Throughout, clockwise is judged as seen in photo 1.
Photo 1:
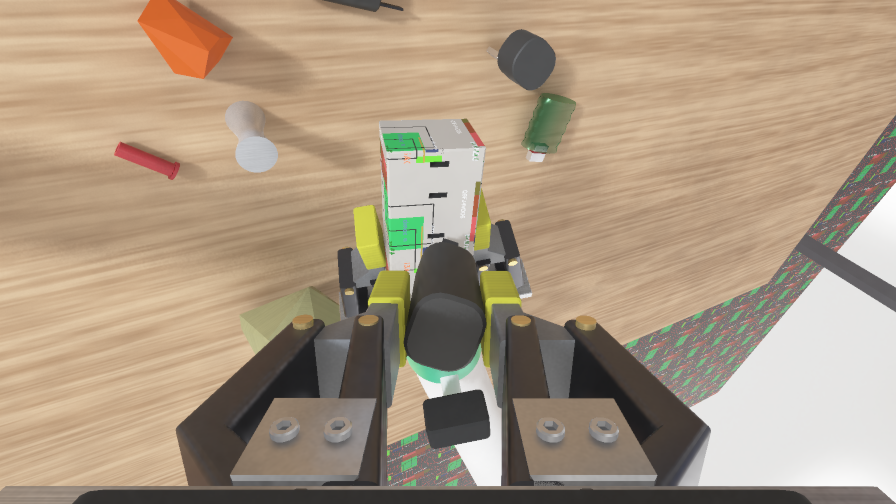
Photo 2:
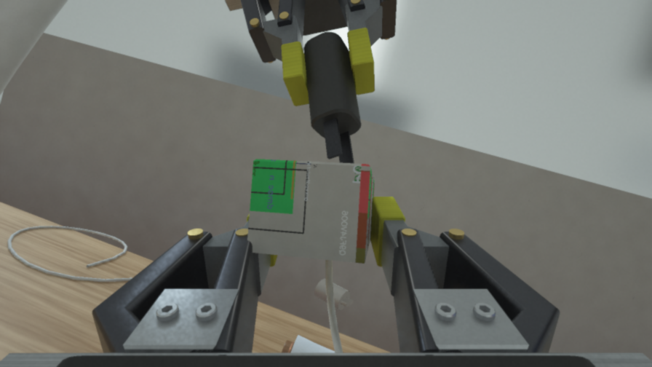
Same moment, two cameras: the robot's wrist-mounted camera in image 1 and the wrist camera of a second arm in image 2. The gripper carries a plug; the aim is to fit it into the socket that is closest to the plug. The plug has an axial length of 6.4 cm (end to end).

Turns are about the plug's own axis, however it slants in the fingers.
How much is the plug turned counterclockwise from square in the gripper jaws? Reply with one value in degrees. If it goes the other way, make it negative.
-19
